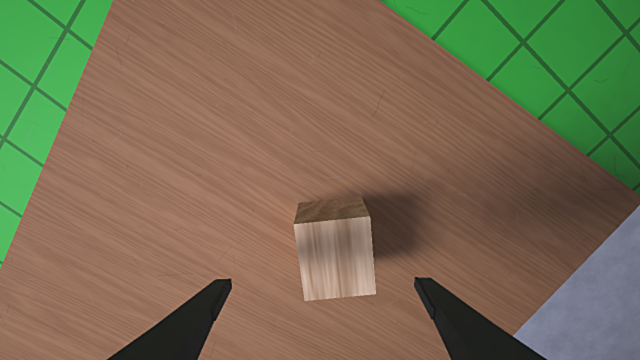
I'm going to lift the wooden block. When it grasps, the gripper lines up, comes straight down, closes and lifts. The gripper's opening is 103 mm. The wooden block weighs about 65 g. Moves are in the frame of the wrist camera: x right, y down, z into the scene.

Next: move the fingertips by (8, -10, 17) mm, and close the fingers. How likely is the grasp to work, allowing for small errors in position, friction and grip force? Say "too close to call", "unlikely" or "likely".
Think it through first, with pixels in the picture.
Open fingertips: (252, 257) and (417, 255)
Their height above the table: 44 mm
Way in: clear.
Between the pads: nothing. They close 3 mm short of it.
Answer: unlikely

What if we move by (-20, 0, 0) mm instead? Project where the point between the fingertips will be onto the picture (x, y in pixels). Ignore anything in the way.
(286, 281)

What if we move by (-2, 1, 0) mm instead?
(320, 283)
